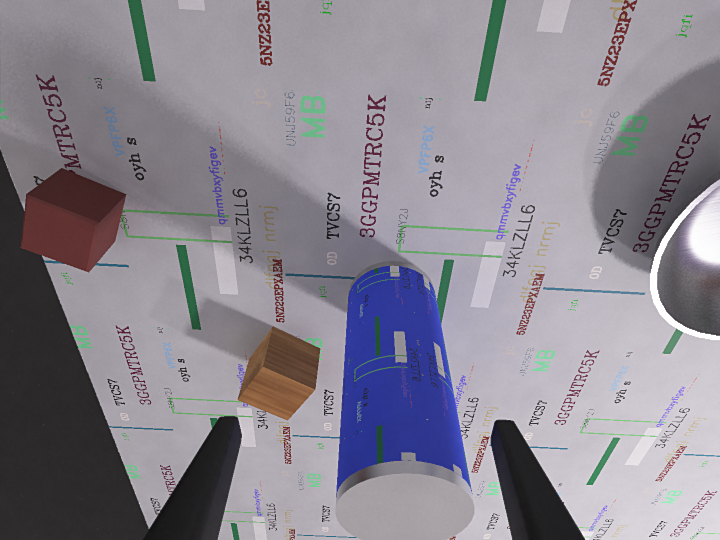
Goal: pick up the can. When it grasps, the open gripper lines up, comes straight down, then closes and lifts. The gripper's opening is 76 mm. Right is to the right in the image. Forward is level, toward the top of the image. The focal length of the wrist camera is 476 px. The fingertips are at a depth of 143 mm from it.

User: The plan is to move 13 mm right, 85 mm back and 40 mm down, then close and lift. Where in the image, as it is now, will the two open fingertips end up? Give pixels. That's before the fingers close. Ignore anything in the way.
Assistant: (313, 469) and (474, 471)

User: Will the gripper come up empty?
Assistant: Yes.

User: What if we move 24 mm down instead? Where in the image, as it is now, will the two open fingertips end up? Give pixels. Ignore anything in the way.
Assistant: (255, 368) and (477, 371)

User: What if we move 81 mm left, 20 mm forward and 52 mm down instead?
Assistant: (47, 271) and (251, 272)

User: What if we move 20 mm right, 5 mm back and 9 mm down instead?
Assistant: (310, 412) and (546, 415)

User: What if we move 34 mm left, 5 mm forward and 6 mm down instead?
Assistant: (132, 399) and (378, 402)

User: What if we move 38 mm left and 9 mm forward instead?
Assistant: (108, 405) and (367, 409)
